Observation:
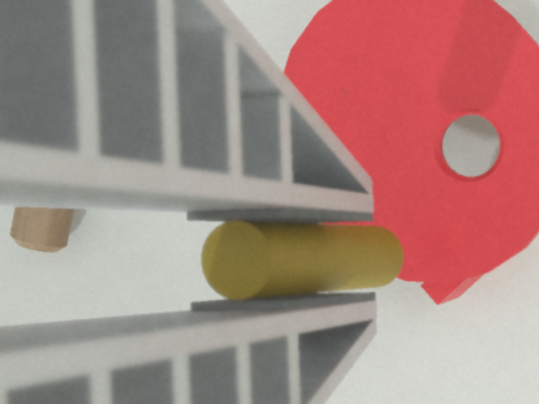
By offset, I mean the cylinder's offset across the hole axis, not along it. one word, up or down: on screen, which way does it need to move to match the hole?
up
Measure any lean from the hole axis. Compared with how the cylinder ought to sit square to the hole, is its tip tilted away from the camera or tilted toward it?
Toward it
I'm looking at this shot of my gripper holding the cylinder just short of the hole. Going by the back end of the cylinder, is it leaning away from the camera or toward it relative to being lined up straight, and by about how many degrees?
Away from the camera, 5°
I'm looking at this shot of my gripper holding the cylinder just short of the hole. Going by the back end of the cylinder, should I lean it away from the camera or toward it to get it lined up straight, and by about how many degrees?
Toward the camera, 5°
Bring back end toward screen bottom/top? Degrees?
Toward screen bottom, 3°
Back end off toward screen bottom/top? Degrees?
Toward screen top, 3°
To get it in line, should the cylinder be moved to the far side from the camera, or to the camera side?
To the camera side, 8 mm.
